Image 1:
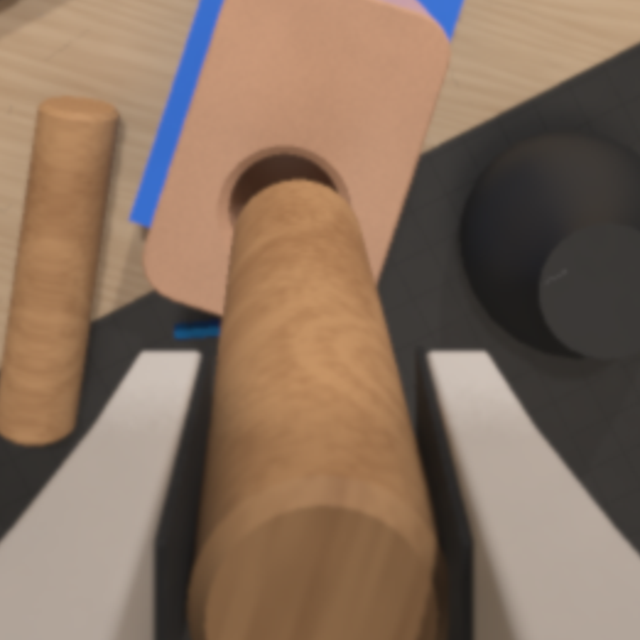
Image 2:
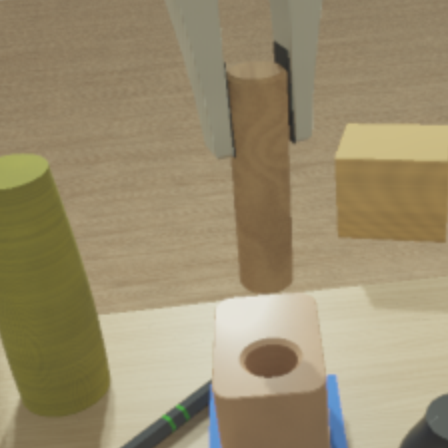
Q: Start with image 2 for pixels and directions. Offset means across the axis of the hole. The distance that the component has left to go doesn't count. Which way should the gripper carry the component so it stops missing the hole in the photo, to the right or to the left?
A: It should carry it to the left.
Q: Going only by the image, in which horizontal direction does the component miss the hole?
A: Rightward
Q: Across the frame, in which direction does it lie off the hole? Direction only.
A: right
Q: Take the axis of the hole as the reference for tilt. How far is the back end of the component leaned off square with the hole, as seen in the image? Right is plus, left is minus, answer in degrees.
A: 2°
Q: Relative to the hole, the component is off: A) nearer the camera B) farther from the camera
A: B
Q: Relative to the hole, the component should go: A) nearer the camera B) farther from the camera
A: A
